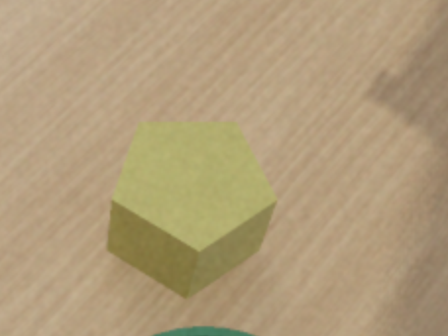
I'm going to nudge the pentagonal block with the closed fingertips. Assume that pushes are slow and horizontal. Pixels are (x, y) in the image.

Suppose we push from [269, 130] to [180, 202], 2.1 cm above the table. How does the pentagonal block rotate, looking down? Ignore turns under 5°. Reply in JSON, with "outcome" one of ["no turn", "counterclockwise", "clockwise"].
{"outcome": "counterclockwise"}
